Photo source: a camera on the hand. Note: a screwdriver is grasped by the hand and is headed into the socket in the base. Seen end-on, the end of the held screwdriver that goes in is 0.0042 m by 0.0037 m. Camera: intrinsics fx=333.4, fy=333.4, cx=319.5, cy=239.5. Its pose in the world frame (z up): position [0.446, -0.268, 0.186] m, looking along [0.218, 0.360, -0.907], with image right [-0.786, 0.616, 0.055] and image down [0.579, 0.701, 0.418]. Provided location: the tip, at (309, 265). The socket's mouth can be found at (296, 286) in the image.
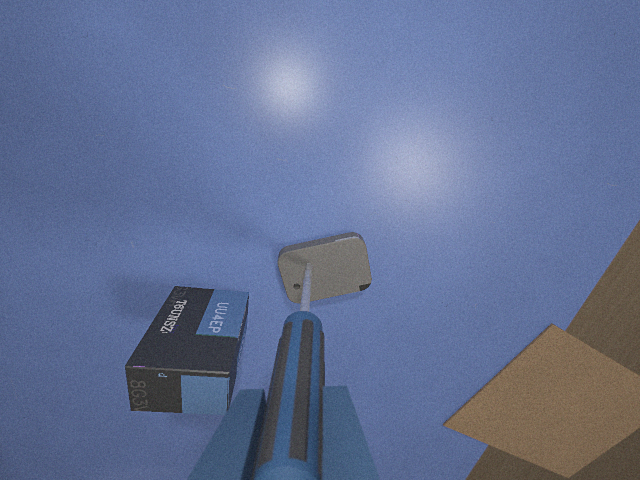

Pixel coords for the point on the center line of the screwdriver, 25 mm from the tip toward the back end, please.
(307, 284)
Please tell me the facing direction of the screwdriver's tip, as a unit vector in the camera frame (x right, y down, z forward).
[0.01, -0.33, 0.94]
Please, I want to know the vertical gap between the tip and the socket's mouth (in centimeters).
0.12 cm
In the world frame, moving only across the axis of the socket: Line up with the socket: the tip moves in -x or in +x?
+x
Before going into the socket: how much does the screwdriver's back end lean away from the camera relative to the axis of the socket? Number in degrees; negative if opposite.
-5
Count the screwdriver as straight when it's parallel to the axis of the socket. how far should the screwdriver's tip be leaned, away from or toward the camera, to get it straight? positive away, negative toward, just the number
-5°
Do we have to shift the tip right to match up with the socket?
No
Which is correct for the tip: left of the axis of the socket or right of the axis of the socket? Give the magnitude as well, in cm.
Right, 0.77 cm
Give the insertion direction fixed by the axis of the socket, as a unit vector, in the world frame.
[0.00, 0.00, -1.00]
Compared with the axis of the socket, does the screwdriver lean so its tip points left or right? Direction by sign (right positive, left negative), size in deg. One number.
4
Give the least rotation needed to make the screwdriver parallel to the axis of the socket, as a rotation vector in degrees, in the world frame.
[-6, 0, 0]
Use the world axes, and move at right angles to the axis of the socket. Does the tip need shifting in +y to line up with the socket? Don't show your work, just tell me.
Yes
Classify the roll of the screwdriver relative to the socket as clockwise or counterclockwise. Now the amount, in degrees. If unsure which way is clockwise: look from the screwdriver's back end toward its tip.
Can't tell exactly from this view: probably between 14° clockwise and 27° counterclockwise. A closer look or another angle would help.
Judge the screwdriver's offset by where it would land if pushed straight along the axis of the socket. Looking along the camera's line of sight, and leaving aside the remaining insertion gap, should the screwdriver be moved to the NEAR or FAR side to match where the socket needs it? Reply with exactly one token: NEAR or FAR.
FAR
